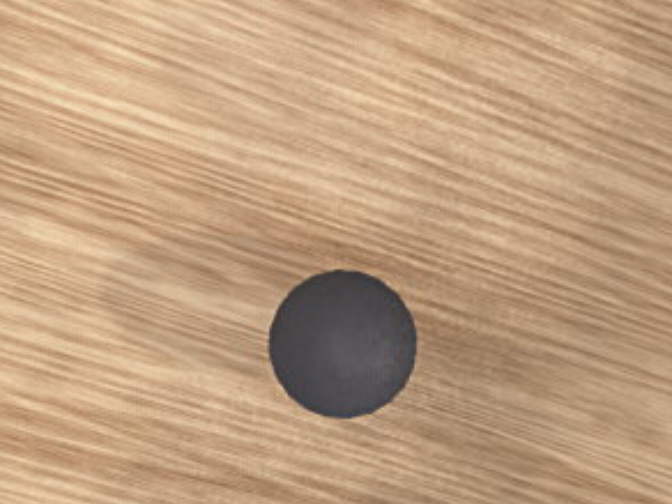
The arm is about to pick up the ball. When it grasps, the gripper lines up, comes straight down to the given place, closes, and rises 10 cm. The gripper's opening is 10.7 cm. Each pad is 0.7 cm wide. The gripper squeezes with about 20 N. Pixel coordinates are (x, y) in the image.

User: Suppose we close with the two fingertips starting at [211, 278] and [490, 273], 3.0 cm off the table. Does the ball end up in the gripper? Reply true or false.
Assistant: false
